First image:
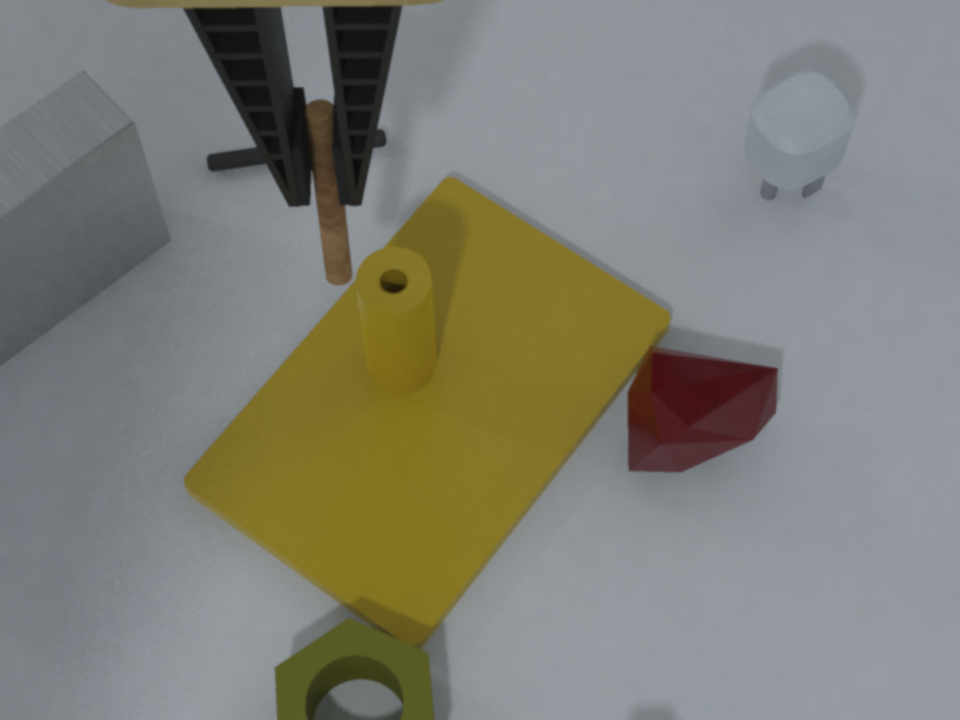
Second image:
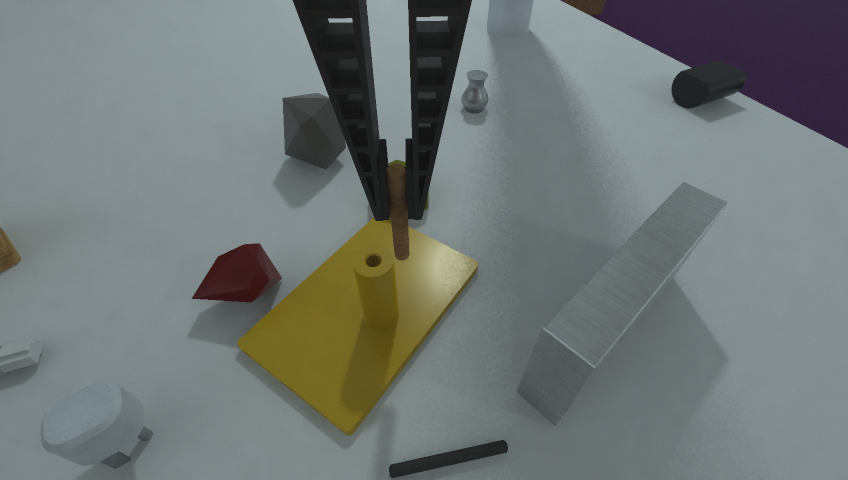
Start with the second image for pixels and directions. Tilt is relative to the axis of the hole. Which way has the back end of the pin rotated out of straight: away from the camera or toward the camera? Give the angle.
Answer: Toward the camera, 11°
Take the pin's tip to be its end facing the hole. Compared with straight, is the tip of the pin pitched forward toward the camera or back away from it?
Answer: The tip is pitched back away from the camera.
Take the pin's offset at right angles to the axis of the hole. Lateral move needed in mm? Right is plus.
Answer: -13.6 mm
